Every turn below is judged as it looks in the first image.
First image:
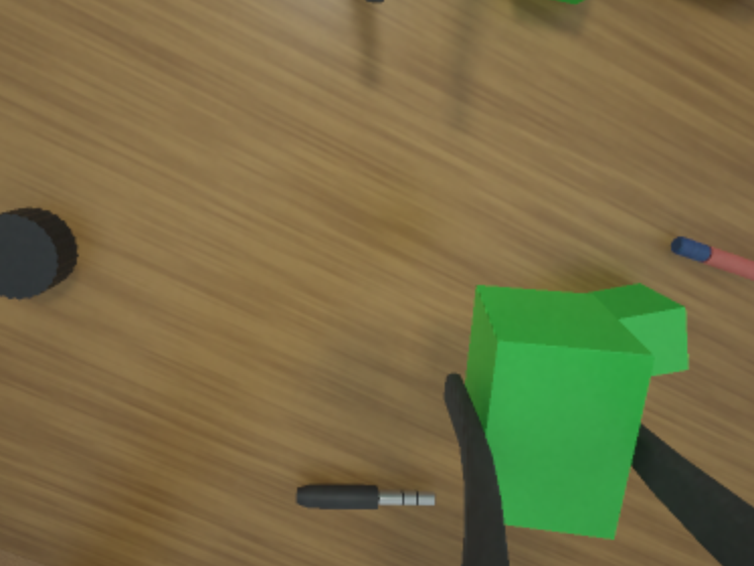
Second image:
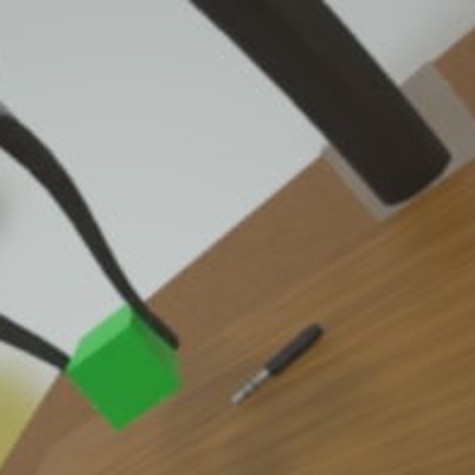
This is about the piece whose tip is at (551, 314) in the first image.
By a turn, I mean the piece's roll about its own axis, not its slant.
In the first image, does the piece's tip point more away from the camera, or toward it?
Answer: toward
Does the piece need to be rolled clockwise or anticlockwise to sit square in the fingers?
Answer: anticlockwise
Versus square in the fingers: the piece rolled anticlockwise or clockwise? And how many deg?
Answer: 8° clockwise
